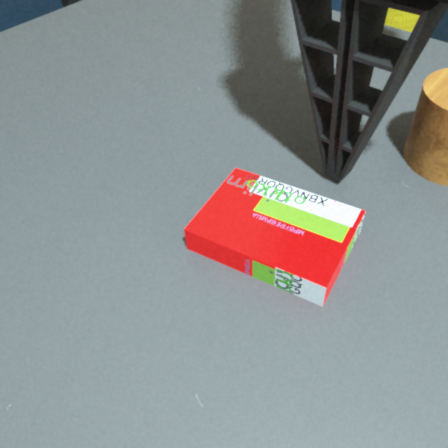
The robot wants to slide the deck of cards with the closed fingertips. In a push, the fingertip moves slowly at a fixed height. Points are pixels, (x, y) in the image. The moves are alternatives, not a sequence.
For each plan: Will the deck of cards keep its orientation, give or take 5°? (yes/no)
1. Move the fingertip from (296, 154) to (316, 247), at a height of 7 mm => no
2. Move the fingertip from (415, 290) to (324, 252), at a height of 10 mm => yes
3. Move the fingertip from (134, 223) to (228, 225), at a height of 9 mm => yes
